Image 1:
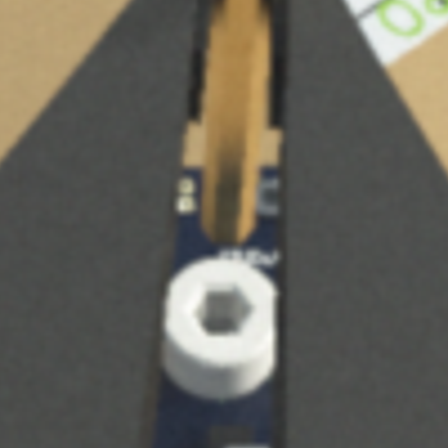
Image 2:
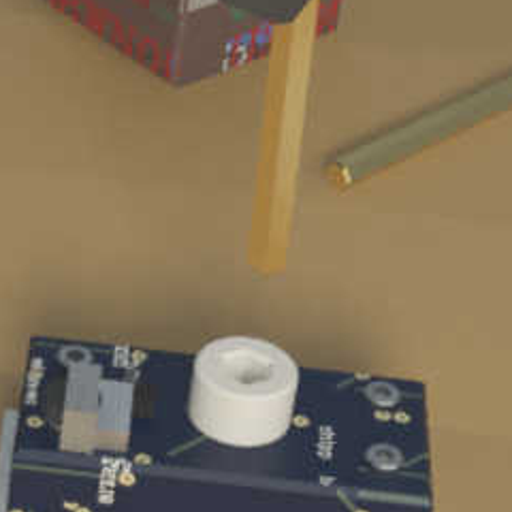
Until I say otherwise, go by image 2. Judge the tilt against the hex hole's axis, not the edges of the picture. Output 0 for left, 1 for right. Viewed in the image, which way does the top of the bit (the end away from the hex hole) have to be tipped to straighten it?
1

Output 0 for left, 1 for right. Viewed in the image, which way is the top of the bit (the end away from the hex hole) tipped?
0
